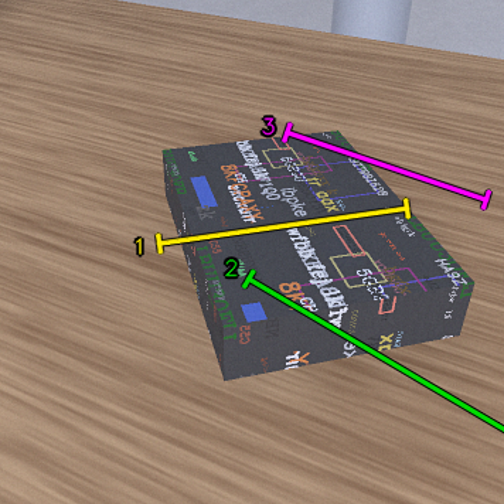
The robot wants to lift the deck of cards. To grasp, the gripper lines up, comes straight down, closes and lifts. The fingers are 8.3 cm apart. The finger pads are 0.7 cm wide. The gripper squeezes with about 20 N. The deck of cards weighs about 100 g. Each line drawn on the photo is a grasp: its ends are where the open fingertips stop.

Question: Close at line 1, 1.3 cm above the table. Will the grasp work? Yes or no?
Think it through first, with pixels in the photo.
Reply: Open fingertips: (159, 243) and (407, 208)
Way in: clear.
The fingers overlap it by 0.6 cm from their tips.
Width at the pads: 6.8 cm
Once gripped, the pads press on it head-on.
Weight: about 100 g
Center of mass: (292, 231), 0.3 cm horizontally from the middle of where it's gripped
The pads can hold that.
Answer: Yes
